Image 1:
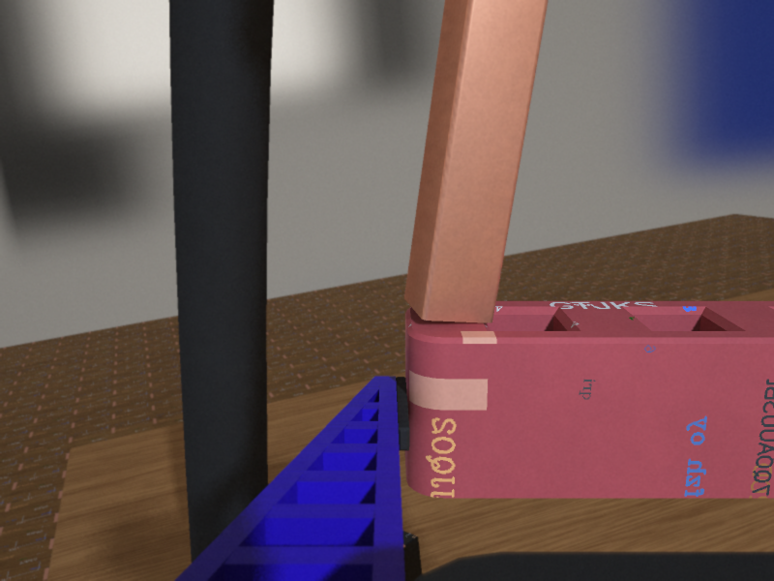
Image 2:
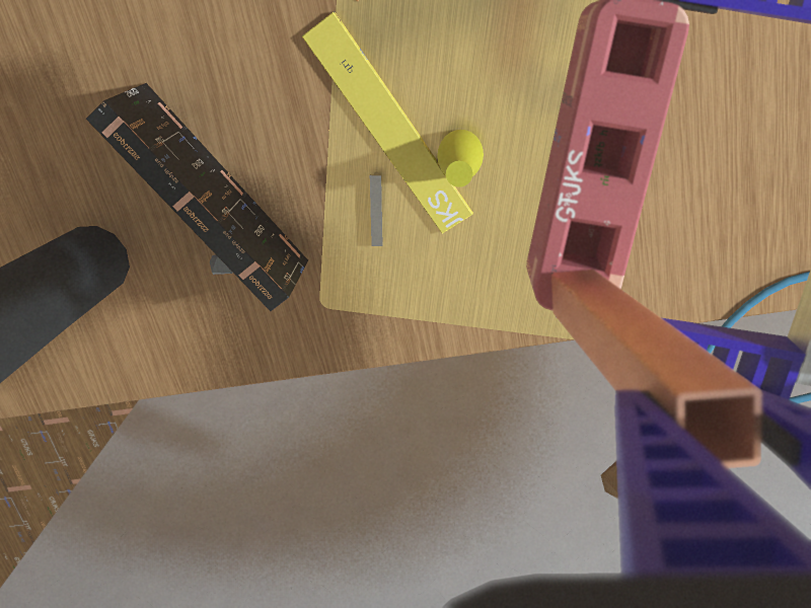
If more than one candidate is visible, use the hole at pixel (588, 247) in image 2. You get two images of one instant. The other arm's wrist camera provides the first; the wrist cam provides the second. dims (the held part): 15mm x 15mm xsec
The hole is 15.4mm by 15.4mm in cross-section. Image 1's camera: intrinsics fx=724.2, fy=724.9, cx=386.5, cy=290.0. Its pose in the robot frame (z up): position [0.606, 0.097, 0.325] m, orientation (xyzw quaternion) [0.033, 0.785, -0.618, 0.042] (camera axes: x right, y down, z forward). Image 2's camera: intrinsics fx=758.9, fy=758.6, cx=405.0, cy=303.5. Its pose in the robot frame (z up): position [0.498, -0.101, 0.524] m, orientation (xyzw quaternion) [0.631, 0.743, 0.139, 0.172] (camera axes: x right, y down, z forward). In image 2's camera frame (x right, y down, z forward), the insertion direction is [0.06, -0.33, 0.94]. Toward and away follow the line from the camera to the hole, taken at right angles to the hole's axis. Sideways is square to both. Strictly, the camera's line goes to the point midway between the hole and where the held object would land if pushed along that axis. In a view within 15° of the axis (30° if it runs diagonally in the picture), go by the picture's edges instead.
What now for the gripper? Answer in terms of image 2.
Swing the held part's rear end 6 deg to the left and 4 deg further from the camera, pivoting on its tip. Twist it 14 deg clockwise, as seen from its rear end. Move the held part 11.3 mm to the right and 11.4 mm nearer to the camera. Then guide it straight in.

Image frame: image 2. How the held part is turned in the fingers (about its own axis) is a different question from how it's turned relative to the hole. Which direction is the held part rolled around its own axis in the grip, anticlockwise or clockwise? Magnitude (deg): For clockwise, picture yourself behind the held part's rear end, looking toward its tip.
4 deg anticlockwise
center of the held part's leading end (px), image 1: [447, 309]
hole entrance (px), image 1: [525, 318]
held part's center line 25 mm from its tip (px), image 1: [465, 189]
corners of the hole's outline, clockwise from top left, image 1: [483, 308], [554, 308], [571, 328], [493, 328]
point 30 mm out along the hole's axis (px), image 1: [532, 170]
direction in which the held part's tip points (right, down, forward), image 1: [-0.12, 0.95, 0.27]
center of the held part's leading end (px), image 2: [574, 292]
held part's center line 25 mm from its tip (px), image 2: [591, 308]
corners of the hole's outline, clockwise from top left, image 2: [571, 221], [616, 229], [605, 272], [561, 265]
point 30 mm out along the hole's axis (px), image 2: [605, 273]
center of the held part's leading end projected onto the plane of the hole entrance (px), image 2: [573, 291]
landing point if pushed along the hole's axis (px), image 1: [446, 316]

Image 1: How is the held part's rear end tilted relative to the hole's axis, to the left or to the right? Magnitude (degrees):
7 deg right

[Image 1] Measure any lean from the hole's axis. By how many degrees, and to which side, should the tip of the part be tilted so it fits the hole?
7° to the right
